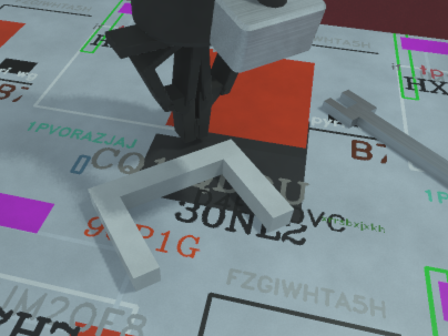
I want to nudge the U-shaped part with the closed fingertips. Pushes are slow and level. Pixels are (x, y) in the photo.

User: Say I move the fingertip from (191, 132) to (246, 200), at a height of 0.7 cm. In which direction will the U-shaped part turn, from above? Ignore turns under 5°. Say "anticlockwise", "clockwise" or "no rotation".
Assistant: clockwise

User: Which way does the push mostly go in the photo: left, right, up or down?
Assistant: down
